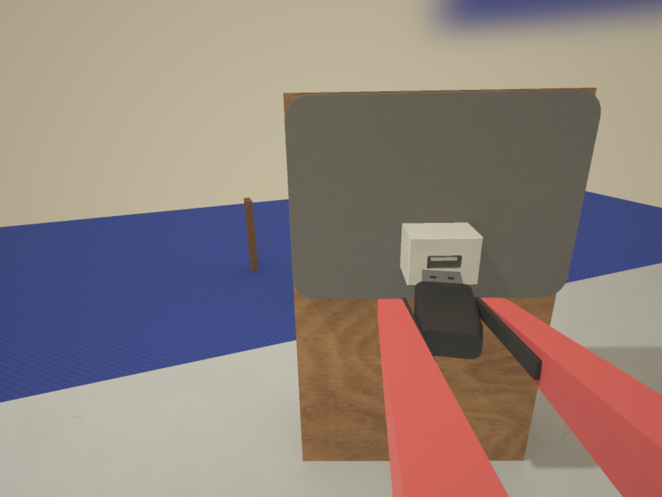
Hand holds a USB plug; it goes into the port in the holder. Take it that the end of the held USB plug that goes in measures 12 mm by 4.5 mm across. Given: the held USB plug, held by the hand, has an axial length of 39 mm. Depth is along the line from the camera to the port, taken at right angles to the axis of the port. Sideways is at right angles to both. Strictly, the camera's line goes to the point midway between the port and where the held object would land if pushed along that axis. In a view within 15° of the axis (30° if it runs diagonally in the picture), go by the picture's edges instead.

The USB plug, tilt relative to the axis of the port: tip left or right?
right
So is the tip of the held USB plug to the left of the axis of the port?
yes
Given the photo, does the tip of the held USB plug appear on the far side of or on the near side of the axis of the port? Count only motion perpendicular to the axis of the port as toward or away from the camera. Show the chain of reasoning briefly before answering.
Tip at [440, 276], port at [444, 262]
Gap along the axis ≈ 18.8 mm
Pushed straight in, it lands at [428, 255]
Its miss has a component of 13.8 px to the near side
Scale that way ≈ 2.5 px/mm
Offset = 13.8 / 2.5 = 5.5 mm
Answer: near side
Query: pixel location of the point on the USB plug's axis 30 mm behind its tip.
[446, 325]
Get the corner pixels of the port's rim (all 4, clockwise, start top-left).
[427, 255], [462, 255], [461, 268], [426, 268]
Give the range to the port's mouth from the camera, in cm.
15.5 cm
